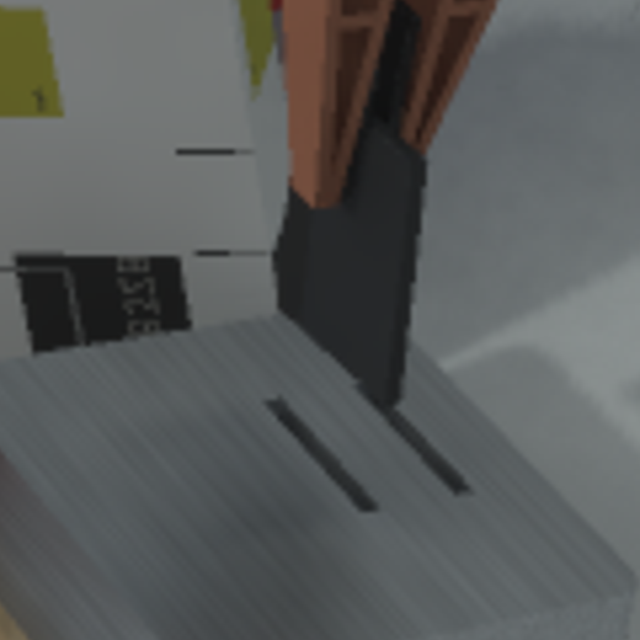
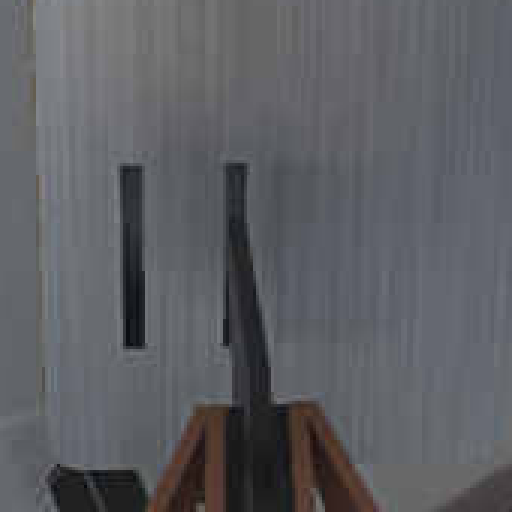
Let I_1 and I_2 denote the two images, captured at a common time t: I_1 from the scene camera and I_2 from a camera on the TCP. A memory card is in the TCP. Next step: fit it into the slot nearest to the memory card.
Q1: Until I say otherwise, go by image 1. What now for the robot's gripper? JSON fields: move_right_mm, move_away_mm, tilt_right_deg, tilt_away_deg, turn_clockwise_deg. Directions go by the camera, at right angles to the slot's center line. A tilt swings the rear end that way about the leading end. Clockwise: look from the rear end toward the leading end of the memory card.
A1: {"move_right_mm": 0.1, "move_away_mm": -0.1, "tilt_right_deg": 3, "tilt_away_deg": 0, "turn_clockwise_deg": 2}
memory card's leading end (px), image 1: (337, 355)
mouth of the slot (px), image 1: (321, 454)
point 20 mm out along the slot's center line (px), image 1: (346, 309)
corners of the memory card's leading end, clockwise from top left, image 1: (276, 308), (292, 304), (400, 404), (384, 408)
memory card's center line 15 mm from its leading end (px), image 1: (349, 243)
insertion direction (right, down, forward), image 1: [-0.23, 0.86, 0.46]
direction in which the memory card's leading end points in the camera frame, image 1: [-0.17, 0.87, 0.46]
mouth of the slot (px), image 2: (234, 256)
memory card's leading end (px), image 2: (238, 310)
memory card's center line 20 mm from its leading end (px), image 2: (252, 410)
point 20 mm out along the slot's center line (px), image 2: (240, 337)
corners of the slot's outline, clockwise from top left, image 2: (224, 162), (246, 162), (244, 347), (223, 347)
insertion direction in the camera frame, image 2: [-0.08, -0.30, 0.95]
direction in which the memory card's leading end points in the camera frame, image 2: [-0.12, -0.33, 0.94]
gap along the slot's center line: 13.6 mm
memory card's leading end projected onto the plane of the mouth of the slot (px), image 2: (234, 257)
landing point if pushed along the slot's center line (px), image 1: (320, 454)
